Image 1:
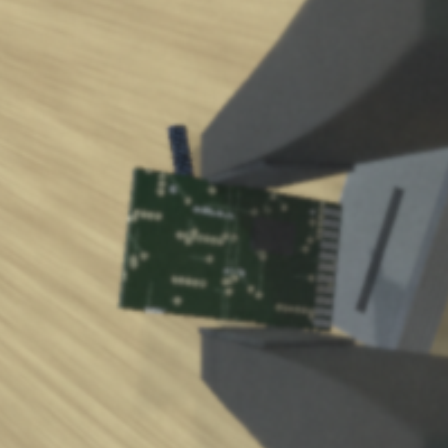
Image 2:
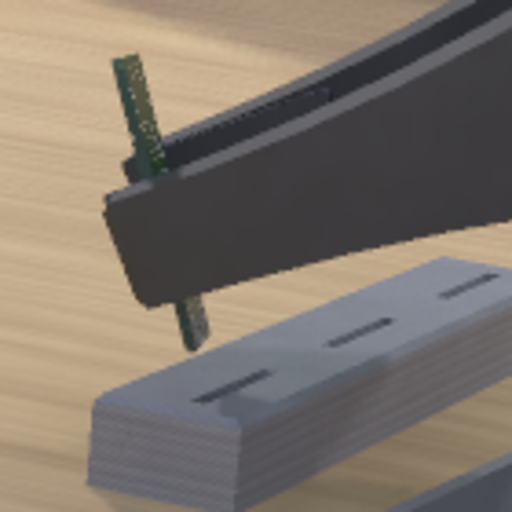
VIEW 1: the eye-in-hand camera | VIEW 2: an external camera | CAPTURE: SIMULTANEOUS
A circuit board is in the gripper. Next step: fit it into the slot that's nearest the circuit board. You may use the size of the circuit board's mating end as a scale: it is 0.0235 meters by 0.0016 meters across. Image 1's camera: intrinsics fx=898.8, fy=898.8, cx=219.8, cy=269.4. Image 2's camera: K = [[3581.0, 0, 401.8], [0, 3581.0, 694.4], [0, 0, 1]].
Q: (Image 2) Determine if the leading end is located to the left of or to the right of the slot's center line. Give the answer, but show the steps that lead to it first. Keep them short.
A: Leading end at (199, 344), slot at (235, 386)
Gap along the axis ≈ 6.1 mm
Pushed straight in, it lands at (195, 387)
Its miss has a component of 39.4 px to the left
Scale that way ≈ 7.23 px/mm
Offset = 39.4 / 7.23 = 5.4 mm
Final answer: Left

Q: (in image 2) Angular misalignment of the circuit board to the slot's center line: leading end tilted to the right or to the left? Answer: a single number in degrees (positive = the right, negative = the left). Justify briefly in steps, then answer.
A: Leading end at (199, 344)
30 mm back along its center line: (144, 130)
If it were straight, that would be at (217, 127)
The difference has a component of 73.6 px to the left
At about 7.4 px/mm, that's 73.6 / 7.4 = 9.9 mm
Its back end leans asin(9.9 / 30) = 19° that way, so its leading end points to the right
Final answer: 19

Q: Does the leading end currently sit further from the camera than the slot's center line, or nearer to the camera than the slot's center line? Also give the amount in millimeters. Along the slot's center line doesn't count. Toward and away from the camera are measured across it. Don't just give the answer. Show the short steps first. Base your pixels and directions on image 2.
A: Image 2: leading end at (199, 344), slot at (235, 386)
Image 1: leading end at (335, 267), slot at (379, 251)
Let g be the gap along the axis, d the offset away from image 2's camera, and s the offset to the right in image 2
s ≈ -5.4 mm
In image 2 it looks 5.3 mm out along the axis: 0.97 g + 0.24 d = 5.3
In image 1 it looks 3.2 mm across the axis (down is positive): -1.0 d - 0.08 s = 3.2
Solving: g = 6.1 mm, d = -2.8 mm
Final answer: Nearer, 2.8 mm

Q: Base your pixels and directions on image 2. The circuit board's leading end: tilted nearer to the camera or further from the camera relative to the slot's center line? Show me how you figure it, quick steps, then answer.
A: If it were straight, the circuit board would be seen about 77° from end-on
It's seen about 86° from end-on
Its back end leans 86 - 77 = 9° further from the camera, so its leading end points nearer to the camera
Final answer: Nearer

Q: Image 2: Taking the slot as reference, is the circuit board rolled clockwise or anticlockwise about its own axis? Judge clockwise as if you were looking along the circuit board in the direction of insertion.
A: Anticlockwise
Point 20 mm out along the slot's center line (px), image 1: (308, 249)
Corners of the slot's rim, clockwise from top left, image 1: (394, 185), (405, 189), (364, 315), (354, 310)
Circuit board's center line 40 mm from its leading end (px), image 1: (127, 237)
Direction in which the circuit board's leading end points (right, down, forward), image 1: [0.90, 0.12, 0.41]
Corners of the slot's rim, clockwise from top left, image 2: (189, 400), (263, 369), (278, 372), (205, 404)
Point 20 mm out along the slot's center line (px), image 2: (247, 244)
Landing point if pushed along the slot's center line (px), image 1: (355, 267)
